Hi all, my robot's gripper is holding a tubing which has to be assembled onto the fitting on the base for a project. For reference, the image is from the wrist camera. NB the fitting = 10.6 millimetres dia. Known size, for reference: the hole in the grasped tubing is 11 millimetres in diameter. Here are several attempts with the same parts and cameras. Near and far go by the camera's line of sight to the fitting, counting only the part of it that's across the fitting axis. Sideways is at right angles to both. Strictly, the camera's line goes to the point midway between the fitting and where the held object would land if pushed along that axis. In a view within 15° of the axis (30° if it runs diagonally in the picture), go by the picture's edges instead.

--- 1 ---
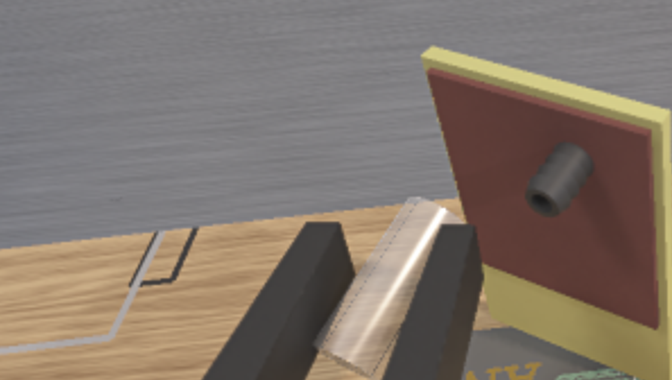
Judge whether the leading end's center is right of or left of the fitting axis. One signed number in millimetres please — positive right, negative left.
-15.7
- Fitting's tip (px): (541, 203)
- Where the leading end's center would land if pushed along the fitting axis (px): (464, 184)
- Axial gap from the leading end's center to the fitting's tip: 9.7 mm

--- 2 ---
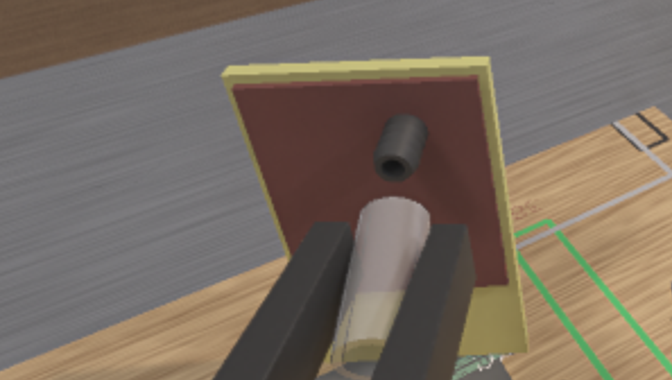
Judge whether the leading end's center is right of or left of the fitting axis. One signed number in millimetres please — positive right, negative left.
4.0
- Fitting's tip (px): (393, 168)
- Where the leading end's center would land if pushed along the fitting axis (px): (406, 183)
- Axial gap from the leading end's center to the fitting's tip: 11.6 mm

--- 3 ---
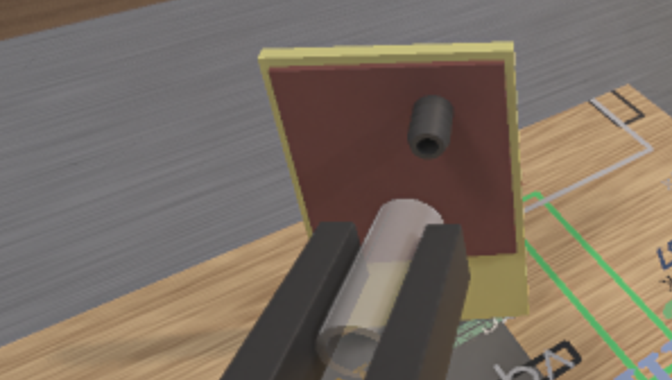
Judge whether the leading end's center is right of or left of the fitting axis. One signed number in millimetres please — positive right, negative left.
-0.7
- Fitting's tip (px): (427, 146)
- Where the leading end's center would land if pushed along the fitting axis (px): (424, 150)
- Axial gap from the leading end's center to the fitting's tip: 24.6 mm

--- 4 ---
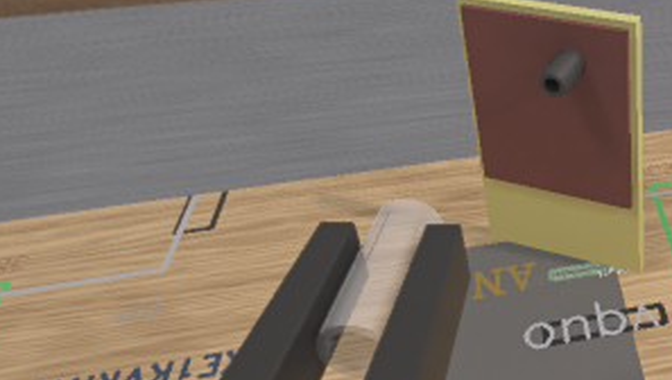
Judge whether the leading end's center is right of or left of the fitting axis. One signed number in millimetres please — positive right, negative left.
-4.5
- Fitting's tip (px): (551, 85)
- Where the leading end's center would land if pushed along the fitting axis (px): (549, 65)
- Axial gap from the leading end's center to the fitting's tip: 71.2 mm

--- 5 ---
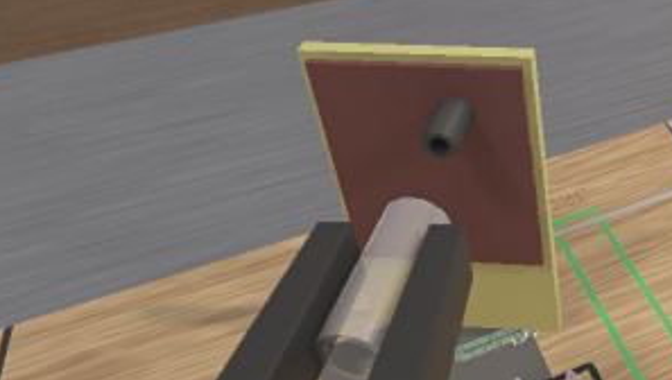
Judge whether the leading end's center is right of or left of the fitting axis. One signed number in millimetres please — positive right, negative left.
3.3
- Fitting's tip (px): (438, 146)
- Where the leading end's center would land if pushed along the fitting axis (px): (453, 146)
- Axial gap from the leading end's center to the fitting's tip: 26.1 mm

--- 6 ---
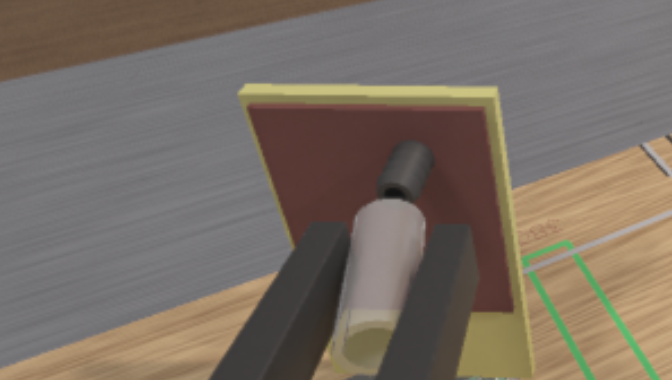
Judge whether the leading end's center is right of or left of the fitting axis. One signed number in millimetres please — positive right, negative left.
1.6
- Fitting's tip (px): (394, 196)
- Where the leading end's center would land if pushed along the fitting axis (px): (402, 197)
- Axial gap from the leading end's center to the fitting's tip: 8.8 mm

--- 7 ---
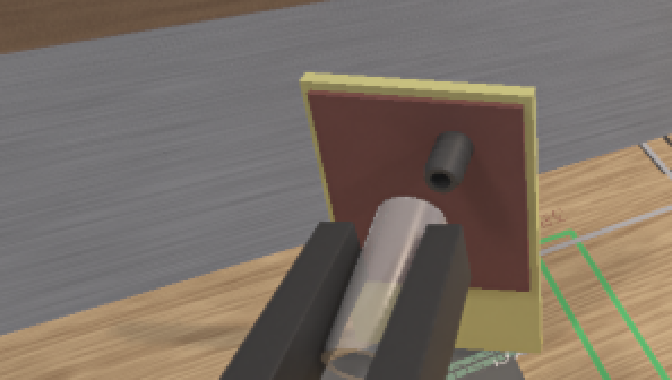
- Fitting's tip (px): (440, 180)
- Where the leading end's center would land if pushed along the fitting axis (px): (444, 142)
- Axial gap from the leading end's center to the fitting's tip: 26.1 mm

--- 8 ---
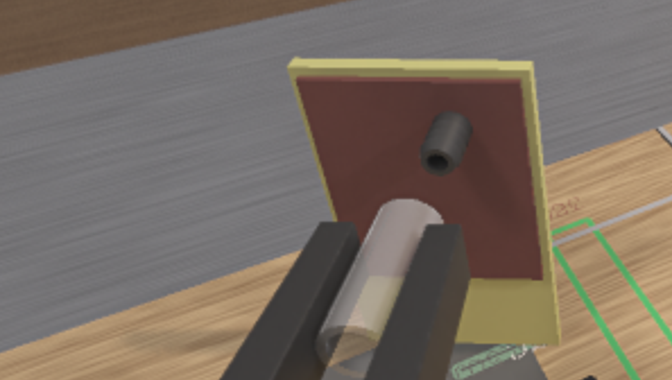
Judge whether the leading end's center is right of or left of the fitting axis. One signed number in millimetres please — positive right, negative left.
0.0
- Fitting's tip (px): (437, 162)
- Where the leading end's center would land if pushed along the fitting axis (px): (437, 162)
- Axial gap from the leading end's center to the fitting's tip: 20.8 mm
